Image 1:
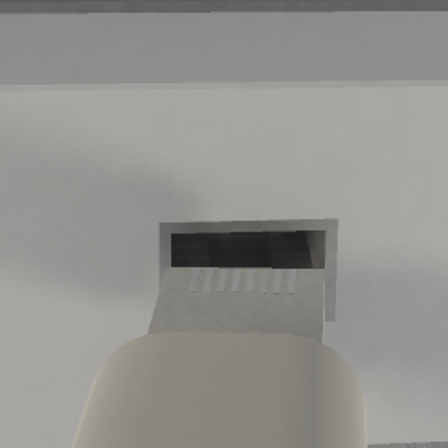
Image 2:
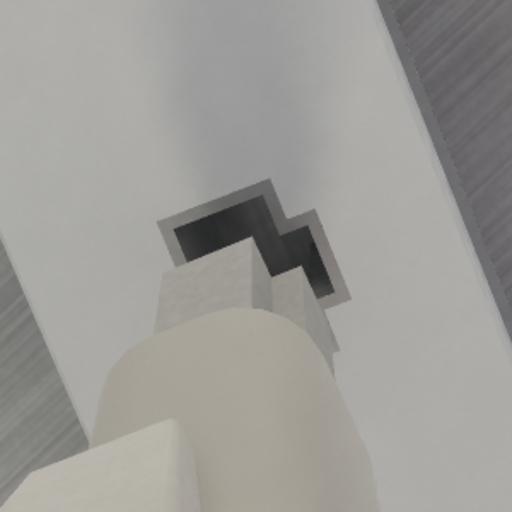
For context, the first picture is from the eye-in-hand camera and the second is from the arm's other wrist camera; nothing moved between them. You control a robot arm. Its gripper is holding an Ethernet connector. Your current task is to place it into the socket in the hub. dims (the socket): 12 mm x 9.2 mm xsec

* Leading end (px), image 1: [246, 307]
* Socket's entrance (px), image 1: [248, 272]
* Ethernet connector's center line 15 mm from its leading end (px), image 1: [228, 425]
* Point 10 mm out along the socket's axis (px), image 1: [257, 338]
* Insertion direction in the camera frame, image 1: [-0.10, -0.25, 0.96]
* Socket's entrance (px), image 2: [248, 286]
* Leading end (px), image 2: [241, 324]
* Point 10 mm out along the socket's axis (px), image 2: [240, 334]
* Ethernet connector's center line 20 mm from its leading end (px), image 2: [237, 492]
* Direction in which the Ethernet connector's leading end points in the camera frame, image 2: [-0.03, -0.24, 0.97]
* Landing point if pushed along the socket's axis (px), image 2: [246, 295]
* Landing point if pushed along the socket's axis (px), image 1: [241, 268]
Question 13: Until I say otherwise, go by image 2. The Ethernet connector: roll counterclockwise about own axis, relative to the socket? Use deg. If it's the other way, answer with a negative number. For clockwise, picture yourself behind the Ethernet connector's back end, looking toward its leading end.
1
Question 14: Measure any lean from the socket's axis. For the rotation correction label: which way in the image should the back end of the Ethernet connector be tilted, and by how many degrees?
Left, 4°
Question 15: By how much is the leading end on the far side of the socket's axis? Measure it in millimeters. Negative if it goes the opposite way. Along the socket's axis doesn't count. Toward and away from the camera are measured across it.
1
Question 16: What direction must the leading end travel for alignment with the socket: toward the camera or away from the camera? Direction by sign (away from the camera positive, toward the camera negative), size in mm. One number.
-1
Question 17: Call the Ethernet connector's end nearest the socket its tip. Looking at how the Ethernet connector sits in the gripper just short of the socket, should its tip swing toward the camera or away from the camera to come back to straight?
Its tip should swing 7° away from the camera.
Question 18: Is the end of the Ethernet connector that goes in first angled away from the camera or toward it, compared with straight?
toward
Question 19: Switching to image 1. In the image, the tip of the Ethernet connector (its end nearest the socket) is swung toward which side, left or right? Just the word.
right
